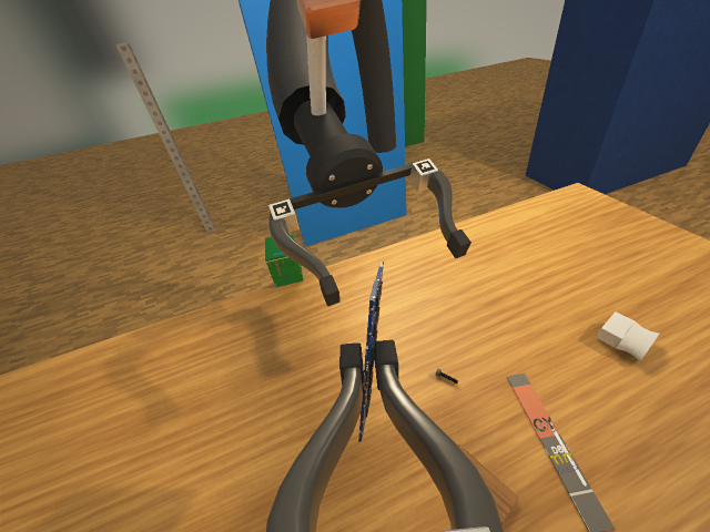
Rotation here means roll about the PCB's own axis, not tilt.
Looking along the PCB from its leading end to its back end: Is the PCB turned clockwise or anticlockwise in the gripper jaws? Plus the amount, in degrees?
7.3° anticlockwise

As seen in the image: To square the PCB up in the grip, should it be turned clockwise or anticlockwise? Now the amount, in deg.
7.3° anticlockwise

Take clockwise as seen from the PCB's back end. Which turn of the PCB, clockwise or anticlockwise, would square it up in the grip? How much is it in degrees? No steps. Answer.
7.3° anticlockwise

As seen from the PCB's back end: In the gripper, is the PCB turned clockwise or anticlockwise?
clockwise
